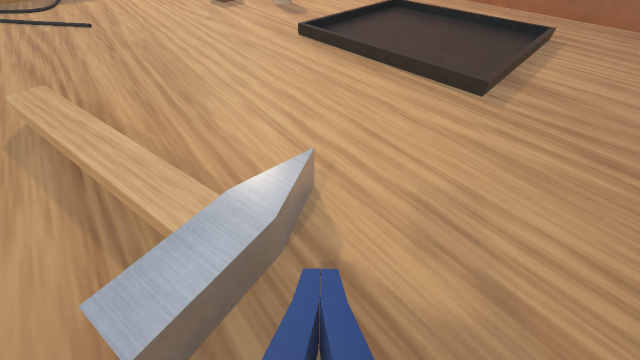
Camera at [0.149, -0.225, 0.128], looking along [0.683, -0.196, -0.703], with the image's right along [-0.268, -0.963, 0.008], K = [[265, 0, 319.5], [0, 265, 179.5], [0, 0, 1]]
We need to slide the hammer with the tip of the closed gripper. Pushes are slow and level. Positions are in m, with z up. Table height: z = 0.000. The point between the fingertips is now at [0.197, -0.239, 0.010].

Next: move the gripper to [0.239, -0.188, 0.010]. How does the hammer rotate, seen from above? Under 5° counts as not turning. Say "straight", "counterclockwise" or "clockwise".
straight

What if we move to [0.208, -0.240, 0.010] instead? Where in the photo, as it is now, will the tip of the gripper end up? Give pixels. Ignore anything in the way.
[316, 266]
